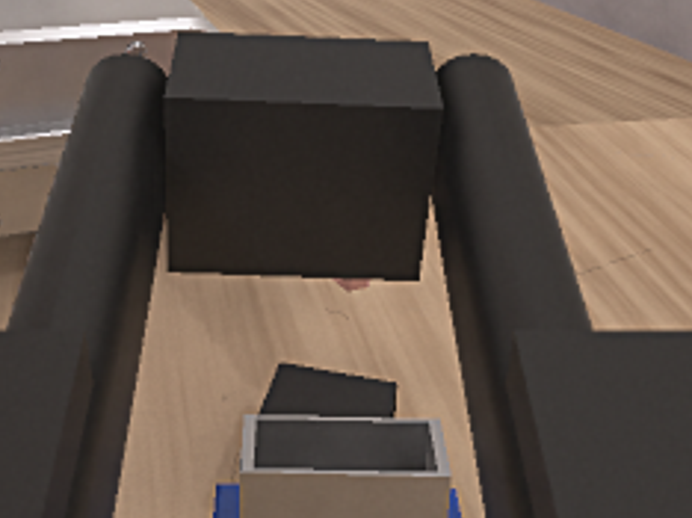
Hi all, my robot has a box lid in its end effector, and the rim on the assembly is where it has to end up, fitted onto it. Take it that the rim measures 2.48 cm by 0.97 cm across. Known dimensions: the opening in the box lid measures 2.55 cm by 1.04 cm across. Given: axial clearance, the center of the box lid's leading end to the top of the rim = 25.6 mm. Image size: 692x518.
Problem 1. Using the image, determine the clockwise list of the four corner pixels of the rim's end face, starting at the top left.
(244, 414), (440, 419), (451, 476), (240, 471)
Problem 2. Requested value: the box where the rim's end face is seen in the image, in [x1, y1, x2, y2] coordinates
[240, 414, 451, 476]
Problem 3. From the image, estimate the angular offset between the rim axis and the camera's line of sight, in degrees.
50°
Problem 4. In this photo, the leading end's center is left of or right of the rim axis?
Left
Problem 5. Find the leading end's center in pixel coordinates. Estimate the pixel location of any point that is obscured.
(293, 238)
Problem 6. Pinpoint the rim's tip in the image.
(344, 444)
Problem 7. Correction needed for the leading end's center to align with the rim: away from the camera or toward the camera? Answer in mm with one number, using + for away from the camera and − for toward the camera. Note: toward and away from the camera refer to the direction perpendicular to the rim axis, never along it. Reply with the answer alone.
-3.7
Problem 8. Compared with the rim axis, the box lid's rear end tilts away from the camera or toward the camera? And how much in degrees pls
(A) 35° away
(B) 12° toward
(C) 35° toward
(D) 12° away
B
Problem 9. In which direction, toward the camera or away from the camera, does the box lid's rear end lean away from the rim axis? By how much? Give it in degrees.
Toward, 12°
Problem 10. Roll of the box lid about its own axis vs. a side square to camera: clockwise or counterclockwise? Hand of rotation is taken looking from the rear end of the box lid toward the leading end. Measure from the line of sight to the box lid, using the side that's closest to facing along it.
Counterclockwise
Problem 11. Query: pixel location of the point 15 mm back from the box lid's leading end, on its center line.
(299, 135)
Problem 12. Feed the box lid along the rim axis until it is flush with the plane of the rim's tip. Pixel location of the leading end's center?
(287, 420)
